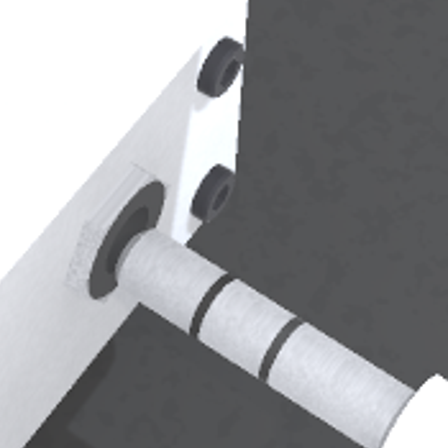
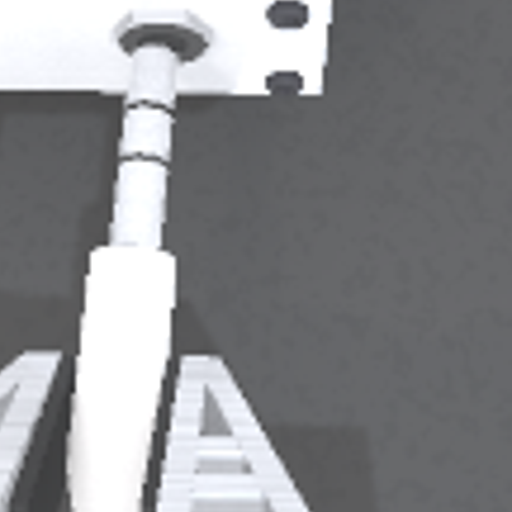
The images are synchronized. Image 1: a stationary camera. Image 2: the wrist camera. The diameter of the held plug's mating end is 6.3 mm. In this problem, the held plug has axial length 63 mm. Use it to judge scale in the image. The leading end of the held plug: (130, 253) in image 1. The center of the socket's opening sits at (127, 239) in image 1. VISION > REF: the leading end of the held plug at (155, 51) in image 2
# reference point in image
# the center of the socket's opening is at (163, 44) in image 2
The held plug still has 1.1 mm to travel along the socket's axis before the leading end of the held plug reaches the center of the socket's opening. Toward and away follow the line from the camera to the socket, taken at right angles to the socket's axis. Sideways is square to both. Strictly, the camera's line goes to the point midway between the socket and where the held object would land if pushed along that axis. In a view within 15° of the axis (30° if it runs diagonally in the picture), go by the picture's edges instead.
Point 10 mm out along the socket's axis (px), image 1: (218, 293)
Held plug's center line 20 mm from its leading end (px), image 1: (311, 369)
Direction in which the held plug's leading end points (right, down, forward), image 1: [-0.82, -0.45, 0.35]
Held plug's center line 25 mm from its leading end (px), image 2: (137, 223)
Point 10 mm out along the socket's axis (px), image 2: (159, 110)
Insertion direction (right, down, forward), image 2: [0.02, -0.92, 0.38]
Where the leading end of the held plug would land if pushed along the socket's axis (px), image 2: (155, 44)
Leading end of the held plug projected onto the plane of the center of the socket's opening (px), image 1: (120, 247)
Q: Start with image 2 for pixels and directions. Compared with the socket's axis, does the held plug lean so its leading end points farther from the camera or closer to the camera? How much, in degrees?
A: 0 degrees
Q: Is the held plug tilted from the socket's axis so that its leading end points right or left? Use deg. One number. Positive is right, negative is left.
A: 2
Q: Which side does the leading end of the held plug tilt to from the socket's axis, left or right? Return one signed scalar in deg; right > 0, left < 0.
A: 2
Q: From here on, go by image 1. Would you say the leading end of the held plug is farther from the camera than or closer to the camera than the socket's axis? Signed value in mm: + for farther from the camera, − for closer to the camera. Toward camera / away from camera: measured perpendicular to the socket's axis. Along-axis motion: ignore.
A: 0
